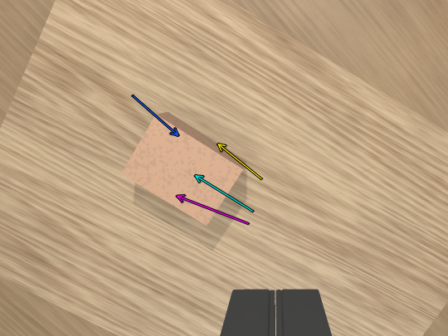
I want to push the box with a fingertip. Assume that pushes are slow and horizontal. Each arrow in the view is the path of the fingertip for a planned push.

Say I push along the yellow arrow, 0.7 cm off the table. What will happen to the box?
It slides, and turns counterclockwise by about 40° (seen from above).
